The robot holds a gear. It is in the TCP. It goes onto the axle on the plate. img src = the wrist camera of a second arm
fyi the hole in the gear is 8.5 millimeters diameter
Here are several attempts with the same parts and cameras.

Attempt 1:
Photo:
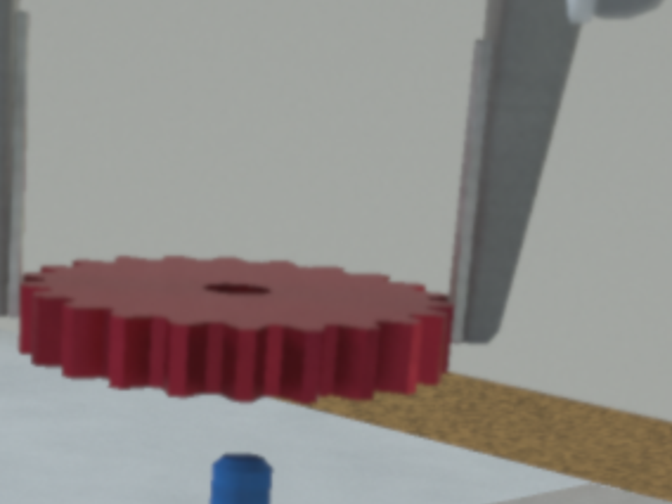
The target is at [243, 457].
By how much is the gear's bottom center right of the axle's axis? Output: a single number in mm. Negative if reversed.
-2

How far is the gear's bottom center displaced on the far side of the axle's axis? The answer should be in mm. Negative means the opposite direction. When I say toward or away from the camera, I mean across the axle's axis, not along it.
-1

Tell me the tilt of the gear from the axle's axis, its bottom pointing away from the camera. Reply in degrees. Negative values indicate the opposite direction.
2
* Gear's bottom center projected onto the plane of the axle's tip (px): [226, 457]

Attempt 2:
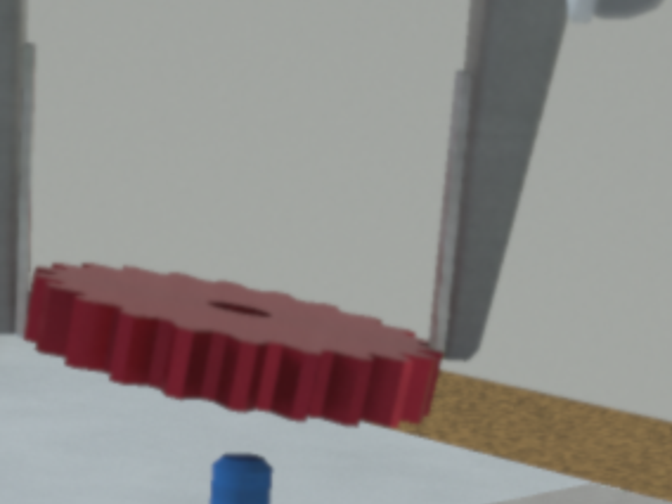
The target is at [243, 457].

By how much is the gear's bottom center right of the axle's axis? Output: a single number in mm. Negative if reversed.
-3

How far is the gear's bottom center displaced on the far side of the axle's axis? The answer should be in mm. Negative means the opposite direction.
9

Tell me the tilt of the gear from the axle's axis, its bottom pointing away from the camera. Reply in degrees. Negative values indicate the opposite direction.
0
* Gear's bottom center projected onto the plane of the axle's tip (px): [222, 441]

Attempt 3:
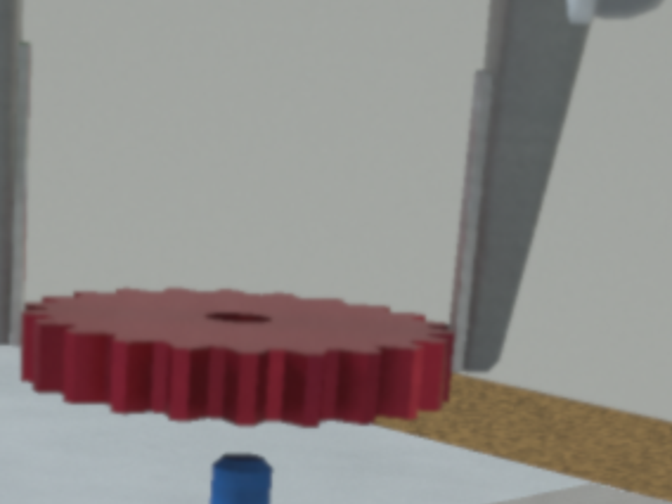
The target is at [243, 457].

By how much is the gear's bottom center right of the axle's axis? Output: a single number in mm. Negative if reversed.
-2

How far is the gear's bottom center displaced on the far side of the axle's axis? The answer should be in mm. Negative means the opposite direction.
-1

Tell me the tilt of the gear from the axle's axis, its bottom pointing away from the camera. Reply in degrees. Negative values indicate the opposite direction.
0
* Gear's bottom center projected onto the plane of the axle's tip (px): [229, 458]

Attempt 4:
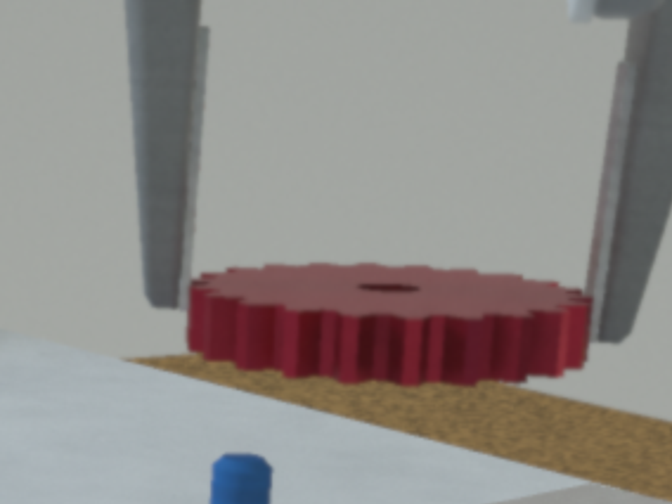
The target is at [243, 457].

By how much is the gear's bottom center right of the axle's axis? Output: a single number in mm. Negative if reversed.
17

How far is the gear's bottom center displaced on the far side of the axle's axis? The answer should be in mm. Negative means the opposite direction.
20

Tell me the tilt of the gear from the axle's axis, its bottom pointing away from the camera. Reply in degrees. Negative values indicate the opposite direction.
0
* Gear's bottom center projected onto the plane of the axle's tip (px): [376, 436]

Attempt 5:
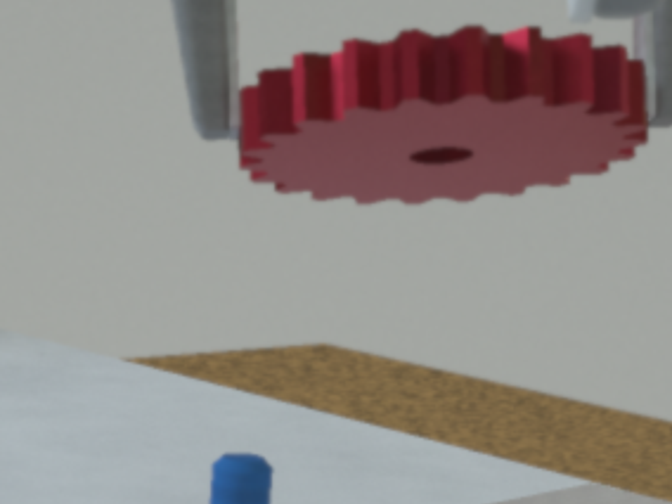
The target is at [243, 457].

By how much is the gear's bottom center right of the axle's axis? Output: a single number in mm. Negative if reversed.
22

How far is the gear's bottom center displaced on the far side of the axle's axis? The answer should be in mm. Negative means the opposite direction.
26

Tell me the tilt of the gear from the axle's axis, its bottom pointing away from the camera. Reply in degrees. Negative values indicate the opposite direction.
-18
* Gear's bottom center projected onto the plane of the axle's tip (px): [413, 431]

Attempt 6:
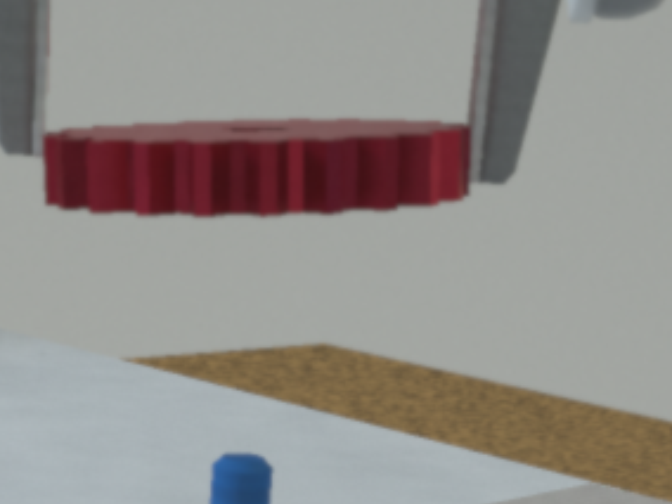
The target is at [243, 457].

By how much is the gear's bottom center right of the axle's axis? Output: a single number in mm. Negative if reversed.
-1

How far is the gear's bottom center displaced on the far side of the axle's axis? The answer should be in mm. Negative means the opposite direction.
11

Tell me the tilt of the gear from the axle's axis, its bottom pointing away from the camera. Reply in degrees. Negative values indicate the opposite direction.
0
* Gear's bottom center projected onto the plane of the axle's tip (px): [239, 440]

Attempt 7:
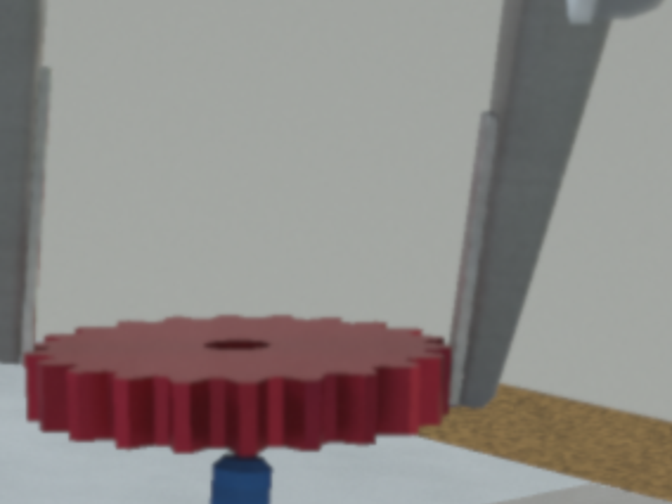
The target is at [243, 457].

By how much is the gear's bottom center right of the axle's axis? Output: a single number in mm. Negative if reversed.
-1

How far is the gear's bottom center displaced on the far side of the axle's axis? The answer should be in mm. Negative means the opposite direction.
1

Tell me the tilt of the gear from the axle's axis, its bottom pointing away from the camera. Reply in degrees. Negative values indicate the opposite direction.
0
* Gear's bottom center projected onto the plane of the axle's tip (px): [234, 454]

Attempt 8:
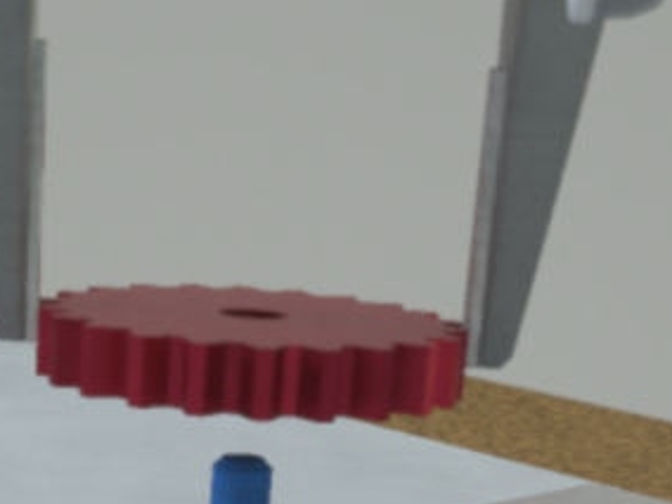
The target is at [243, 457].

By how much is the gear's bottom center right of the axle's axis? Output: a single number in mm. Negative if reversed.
0

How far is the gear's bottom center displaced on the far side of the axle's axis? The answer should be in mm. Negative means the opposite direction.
0

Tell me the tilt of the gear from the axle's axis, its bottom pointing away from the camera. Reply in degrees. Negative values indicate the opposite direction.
0
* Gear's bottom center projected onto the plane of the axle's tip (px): [243, 457]
